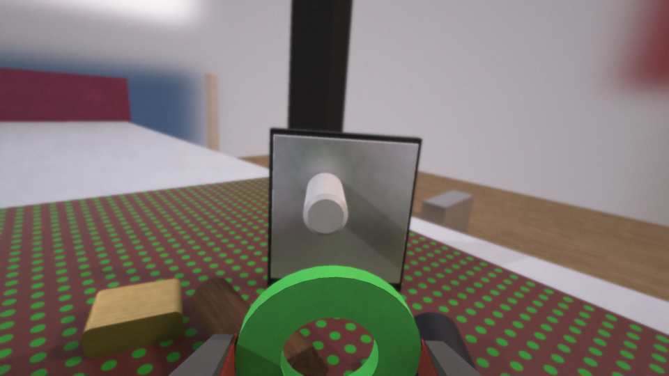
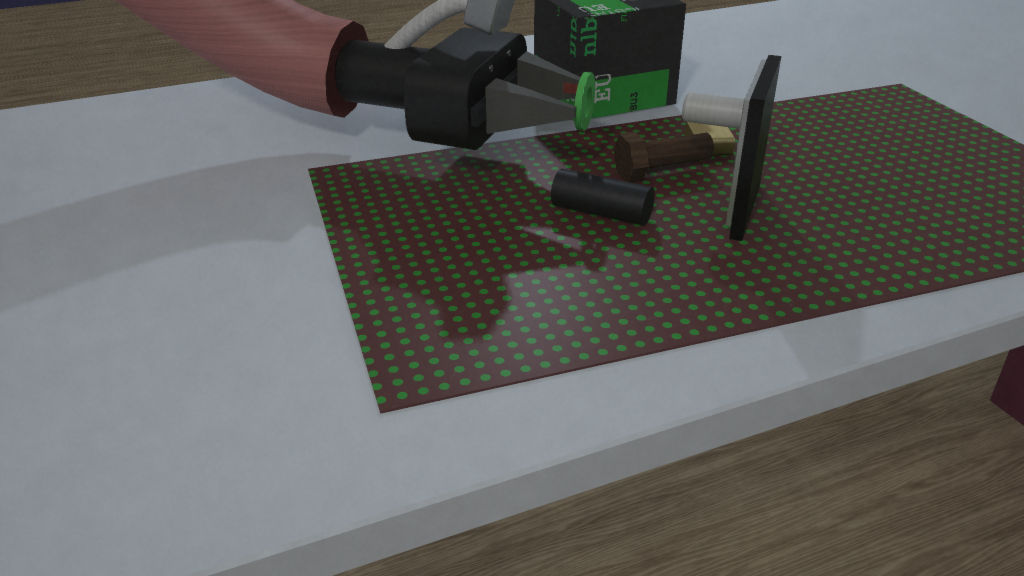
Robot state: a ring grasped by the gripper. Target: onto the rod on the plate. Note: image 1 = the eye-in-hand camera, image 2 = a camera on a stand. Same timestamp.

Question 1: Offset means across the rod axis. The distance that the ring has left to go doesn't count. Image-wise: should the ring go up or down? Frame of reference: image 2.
Up

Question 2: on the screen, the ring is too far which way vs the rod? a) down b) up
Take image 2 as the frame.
a

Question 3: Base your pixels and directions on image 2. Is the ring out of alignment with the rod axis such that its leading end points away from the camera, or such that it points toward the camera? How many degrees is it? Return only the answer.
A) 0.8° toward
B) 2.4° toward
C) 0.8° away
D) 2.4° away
D

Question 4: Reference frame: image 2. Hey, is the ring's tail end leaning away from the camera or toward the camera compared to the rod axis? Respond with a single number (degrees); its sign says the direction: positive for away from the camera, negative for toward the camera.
-2.4

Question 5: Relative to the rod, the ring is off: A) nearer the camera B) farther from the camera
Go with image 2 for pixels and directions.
B
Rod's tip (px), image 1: [325, 216]
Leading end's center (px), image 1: [328, 343]
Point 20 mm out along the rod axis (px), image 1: [326, 235]
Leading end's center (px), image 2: [588, 102]
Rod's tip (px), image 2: [684, 106]
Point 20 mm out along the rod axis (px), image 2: [655, 102]
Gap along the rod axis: 67 mm
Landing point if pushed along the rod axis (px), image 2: [683, 114]
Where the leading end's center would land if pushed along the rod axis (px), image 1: [325, 228]
